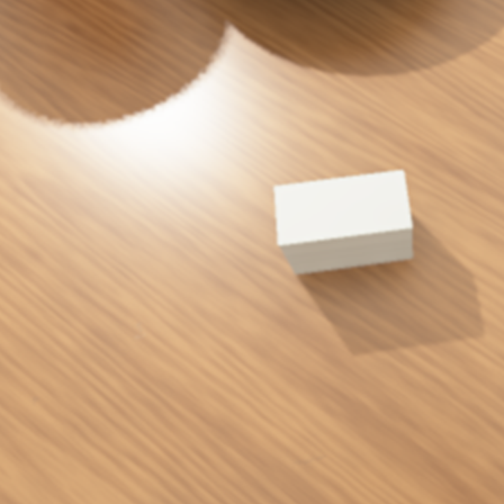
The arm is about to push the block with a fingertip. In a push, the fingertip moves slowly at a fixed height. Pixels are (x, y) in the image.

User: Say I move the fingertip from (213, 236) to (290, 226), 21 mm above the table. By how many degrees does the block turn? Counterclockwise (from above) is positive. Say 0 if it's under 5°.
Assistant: 0
